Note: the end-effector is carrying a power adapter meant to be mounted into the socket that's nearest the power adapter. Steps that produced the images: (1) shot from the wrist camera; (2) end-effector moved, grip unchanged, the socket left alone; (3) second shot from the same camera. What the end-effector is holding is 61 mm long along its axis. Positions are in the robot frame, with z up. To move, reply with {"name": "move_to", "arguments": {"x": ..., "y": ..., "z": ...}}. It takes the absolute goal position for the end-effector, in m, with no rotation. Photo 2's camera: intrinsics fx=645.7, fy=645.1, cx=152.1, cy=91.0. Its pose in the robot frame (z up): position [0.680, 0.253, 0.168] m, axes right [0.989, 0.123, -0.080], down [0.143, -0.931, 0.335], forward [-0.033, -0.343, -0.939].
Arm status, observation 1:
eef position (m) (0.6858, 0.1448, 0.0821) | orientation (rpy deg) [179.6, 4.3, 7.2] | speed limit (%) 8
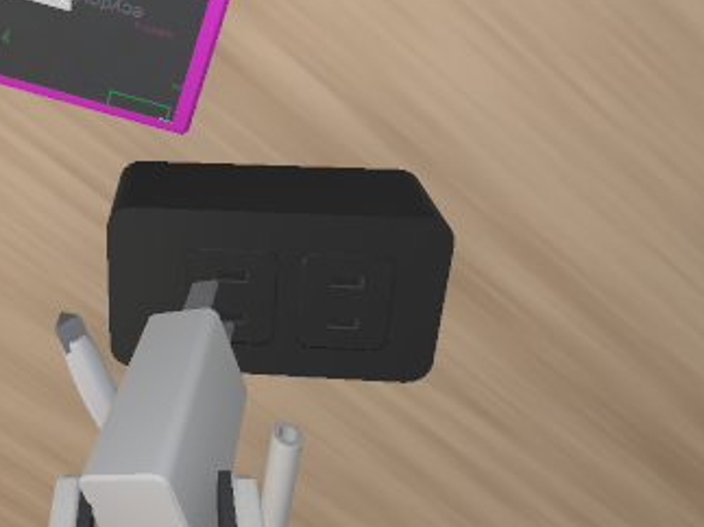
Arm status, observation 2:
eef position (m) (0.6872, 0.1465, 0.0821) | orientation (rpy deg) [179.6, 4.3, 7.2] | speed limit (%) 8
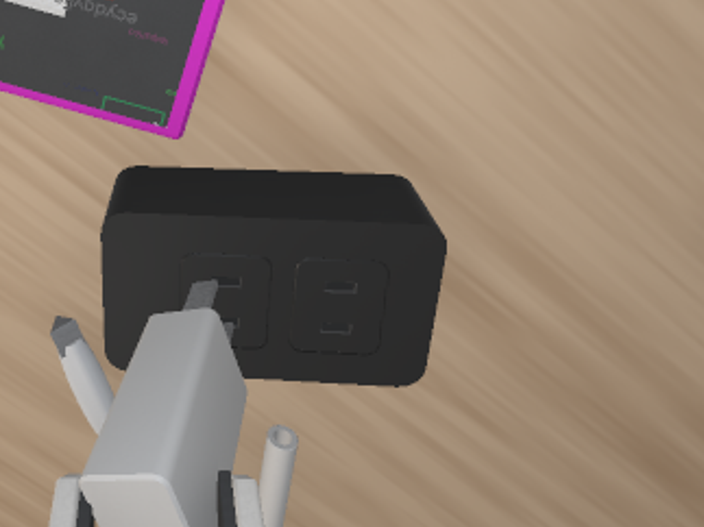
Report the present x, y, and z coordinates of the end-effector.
(0.6872, 0.1465, 0.0821)

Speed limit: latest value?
8%
